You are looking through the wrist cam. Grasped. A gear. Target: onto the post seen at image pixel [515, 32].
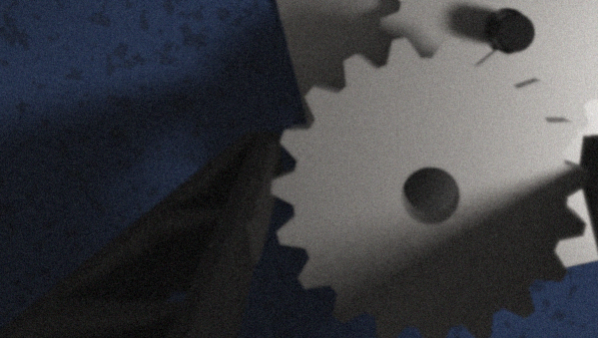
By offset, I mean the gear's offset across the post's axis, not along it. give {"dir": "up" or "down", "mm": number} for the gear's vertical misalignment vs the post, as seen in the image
{"dir": "down", "mm": 21}

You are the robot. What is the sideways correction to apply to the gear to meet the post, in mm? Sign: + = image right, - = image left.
+13 mm

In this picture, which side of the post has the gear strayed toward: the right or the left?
It has strayed toward the left.

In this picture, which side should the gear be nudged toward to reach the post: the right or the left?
It should be nudged toward the right.

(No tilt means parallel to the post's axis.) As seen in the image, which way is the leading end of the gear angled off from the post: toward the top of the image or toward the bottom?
bottom
